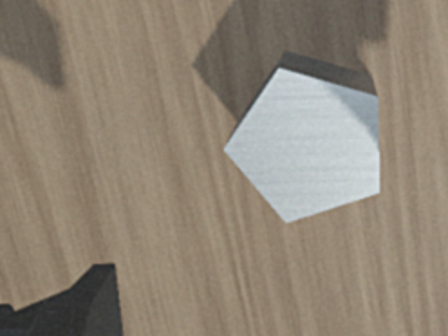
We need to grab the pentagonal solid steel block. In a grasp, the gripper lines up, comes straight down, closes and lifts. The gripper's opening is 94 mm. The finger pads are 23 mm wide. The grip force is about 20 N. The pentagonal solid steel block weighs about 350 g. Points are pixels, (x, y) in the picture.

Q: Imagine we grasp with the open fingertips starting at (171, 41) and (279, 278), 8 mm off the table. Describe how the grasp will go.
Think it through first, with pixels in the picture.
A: Way in: clear.
The fingers overlap it by 19 mm from their tips.
They meet a corner or a slope.
That's too steep for friction to hold.
Answer: It slips out as the fingers close.
